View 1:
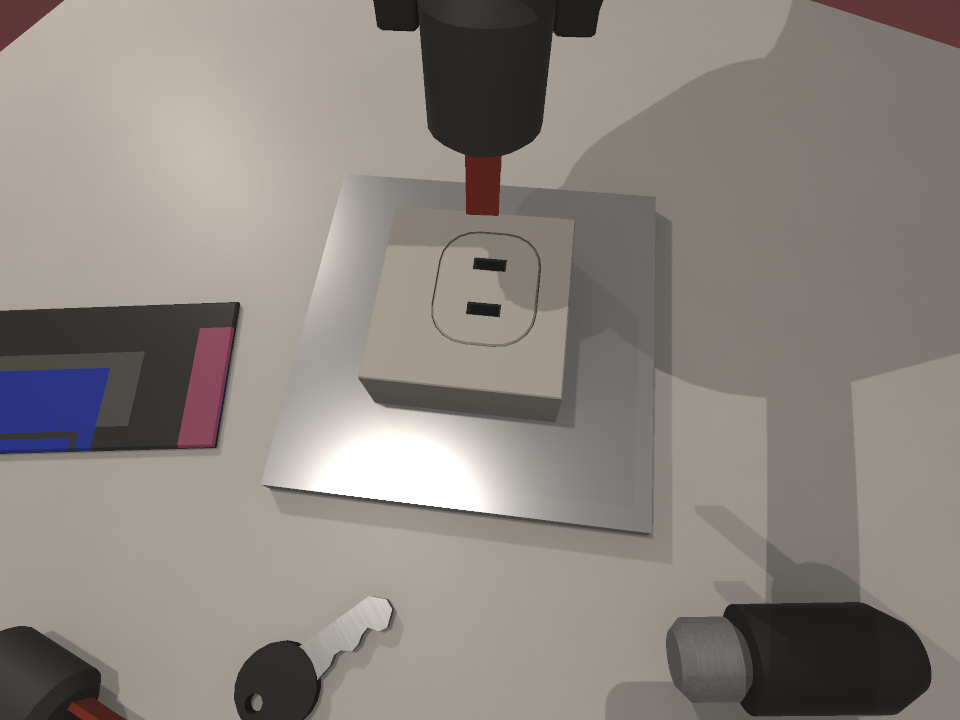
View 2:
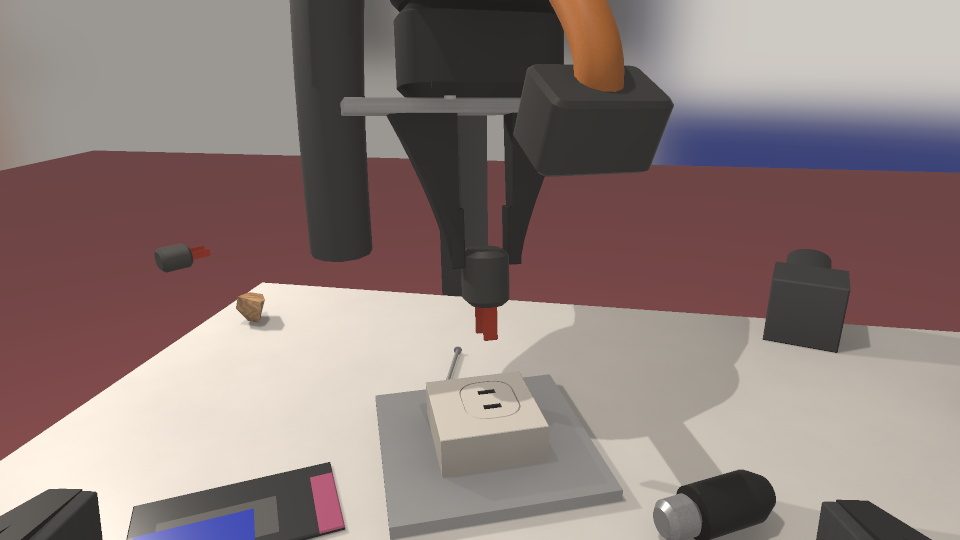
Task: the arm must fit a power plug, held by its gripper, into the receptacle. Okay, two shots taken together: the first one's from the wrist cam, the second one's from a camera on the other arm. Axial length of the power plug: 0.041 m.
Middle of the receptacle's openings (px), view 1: x=486, y=286
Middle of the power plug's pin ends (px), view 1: x=484, y=191
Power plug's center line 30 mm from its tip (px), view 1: x=486, y=40
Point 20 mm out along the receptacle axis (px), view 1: x=483, y=239
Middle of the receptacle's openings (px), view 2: x=489, y=398
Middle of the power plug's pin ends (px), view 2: x=486, y=336
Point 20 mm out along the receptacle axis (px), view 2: x=489, y=360
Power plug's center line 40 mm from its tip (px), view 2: x=484, y=249
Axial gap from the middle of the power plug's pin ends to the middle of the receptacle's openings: 30.2 mm
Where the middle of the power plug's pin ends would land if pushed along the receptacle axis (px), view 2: x=487, y=394
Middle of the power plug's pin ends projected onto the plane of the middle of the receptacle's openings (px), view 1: x=488, y=271
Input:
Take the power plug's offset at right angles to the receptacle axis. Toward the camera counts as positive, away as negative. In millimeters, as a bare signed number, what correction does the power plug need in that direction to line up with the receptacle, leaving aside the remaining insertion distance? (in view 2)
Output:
4.3
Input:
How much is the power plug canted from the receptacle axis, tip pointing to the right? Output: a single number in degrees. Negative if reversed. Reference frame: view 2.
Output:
1
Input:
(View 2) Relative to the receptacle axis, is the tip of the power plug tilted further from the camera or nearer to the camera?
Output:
Nearer
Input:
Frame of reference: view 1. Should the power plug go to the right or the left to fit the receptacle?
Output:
It should go to the left.
